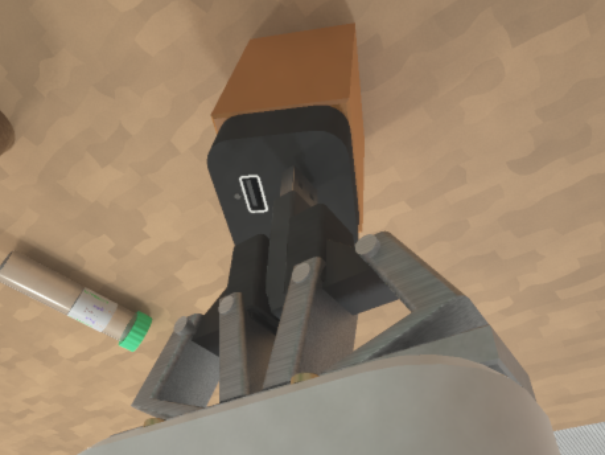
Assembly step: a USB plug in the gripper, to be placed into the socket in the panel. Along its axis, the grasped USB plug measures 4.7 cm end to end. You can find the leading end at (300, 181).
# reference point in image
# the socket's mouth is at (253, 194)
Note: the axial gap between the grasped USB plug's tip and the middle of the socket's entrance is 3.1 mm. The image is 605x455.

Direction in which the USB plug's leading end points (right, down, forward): [0.05, -0.77, 0.64]
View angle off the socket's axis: 38 degrees
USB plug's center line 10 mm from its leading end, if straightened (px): (296, 202)
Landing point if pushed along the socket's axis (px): (301, 175)
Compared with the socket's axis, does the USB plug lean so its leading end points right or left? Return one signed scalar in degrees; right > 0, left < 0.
-6
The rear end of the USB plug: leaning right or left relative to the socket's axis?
Right
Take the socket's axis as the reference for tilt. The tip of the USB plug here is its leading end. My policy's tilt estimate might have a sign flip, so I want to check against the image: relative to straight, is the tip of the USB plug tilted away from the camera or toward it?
The tip is tilted toward the camera.
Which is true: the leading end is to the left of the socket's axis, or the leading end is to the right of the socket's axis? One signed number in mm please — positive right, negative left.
12.6
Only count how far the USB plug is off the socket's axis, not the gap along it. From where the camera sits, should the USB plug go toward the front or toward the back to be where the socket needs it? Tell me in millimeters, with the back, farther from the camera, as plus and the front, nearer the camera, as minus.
+11.1 mm
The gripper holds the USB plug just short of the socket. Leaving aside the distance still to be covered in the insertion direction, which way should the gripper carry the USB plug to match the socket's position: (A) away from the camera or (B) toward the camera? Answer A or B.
A
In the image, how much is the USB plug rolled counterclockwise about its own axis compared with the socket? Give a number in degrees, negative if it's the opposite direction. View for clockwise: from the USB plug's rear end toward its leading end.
26
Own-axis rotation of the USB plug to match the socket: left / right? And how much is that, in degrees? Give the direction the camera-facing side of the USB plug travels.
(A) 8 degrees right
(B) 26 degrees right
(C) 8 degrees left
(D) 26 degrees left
B
